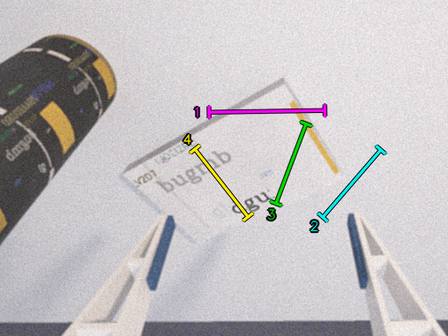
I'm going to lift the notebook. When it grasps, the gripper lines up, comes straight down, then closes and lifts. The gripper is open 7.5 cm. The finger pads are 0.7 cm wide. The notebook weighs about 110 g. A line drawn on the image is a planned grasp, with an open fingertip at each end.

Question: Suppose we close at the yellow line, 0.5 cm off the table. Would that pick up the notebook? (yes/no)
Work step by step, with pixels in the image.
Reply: Open fingertips: [194, 149] and [248, 216]
Way in: a finger hits the notebook at [196, 152].
Answer: no
